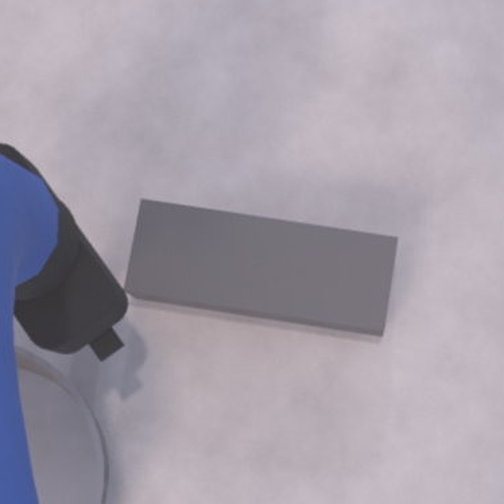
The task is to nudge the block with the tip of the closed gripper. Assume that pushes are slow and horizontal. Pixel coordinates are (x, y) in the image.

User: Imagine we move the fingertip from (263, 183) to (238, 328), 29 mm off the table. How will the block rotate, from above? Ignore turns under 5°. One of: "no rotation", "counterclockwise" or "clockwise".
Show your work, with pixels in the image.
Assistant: In the image, it goes mostly down.
The center of mass is at (263, 268).
The push's line passes left of the center of mass.
Pushing down, left of the center of mass, turns it counterclockwise.
Answer: counterclockwise
